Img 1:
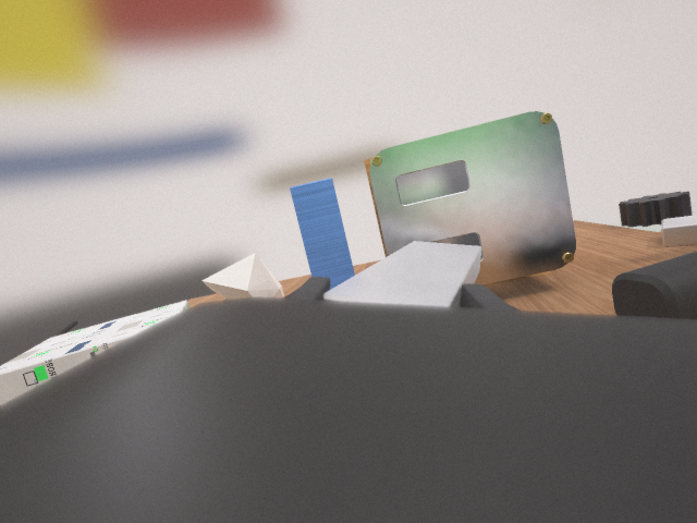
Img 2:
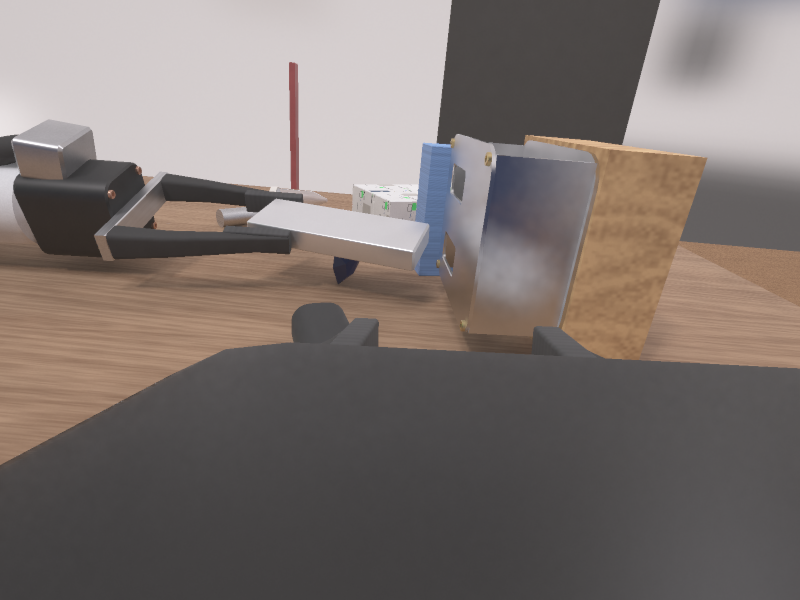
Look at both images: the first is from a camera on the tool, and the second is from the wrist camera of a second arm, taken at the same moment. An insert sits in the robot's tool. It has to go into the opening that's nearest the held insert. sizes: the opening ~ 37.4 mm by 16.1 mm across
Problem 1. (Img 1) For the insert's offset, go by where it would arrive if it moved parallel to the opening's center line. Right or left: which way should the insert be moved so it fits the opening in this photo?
right
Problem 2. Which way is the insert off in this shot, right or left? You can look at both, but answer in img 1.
It's off to the left.
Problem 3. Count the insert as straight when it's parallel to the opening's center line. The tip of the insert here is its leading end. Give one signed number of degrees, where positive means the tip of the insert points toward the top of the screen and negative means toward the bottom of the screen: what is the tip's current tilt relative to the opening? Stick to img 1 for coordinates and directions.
3
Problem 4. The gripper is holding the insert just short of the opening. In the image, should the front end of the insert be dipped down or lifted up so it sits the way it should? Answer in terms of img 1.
down
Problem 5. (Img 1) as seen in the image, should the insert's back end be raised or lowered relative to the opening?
it should be raised.
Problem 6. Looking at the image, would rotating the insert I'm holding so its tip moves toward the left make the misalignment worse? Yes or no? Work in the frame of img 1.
No
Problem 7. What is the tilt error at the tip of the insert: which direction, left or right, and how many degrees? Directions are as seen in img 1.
Right, 19°
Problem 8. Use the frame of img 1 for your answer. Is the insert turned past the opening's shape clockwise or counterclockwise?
clockwise
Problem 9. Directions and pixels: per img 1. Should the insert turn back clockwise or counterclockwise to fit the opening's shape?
counterclockwise
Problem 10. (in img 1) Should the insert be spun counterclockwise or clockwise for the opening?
Counterclockwise
